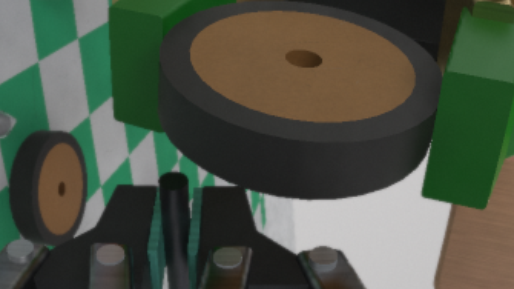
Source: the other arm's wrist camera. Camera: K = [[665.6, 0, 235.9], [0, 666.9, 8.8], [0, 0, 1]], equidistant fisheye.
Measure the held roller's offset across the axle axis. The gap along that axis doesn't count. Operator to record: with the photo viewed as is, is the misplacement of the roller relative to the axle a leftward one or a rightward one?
Rightward

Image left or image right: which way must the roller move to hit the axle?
Image left

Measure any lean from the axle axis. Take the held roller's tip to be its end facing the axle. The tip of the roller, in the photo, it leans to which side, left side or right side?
left

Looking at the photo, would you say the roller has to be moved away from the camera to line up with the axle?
Yes
